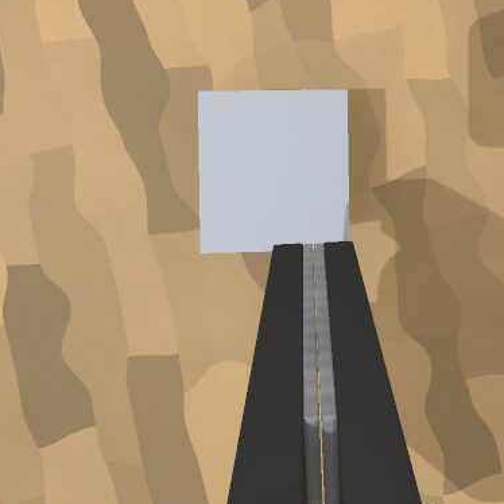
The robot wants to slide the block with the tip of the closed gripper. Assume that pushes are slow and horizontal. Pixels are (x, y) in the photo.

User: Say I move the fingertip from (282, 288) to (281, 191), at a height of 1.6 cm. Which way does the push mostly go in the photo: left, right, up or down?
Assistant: up

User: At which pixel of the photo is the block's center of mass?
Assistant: (278, 167)

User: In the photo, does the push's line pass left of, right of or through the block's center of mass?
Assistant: Through it

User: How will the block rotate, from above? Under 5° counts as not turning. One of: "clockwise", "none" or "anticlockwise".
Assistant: none
